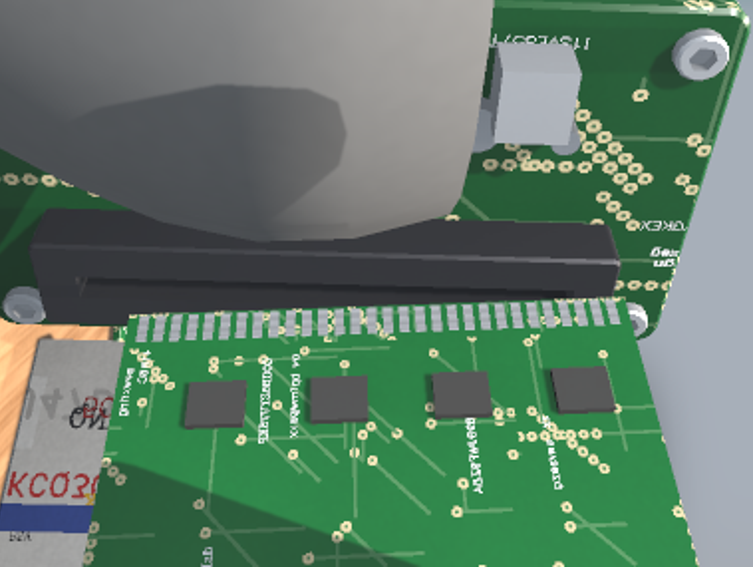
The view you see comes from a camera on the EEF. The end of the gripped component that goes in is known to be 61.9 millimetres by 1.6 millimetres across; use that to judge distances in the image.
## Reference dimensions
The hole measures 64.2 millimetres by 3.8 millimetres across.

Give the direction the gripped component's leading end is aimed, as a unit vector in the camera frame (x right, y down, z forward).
[-0.04, -0.69, 0.72]

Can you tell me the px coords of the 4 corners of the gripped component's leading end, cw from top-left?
(138, 313), (616, 296), (613, 303), (140, 320)

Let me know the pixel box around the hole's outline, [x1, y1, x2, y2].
[75, 277, 574, 311]

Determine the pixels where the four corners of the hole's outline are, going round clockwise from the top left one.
(75, 277), (574, 290), (570, 311), (80, 298)

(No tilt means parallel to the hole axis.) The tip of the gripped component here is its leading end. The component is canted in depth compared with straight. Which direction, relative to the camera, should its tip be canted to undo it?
Away from the camera

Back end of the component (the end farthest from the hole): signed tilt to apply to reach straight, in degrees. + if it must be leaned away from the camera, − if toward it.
-9°

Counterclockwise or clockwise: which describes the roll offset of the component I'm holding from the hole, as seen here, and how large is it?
Counterclockwise, 2°.

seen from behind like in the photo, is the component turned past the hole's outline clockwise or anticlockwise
anticlockwise

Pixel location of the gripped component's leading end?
(379, 308)

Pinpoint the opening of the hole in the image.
(326, 294)

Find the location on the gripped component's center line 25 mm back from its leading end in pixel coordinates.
(388, 514)

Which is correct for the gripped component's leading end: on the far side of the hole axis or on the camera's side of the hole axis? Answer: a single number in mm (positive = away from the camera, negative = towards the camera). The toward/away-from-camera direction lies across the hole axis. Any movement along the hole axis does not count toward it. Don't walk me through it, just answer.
-1.6

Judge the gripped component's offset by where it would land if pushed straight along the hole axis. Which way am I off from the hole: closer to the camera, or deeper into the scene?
Closer to the camera.

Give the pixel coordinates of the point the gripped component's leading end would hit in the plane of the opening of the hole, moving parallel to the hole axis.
(379, 287)
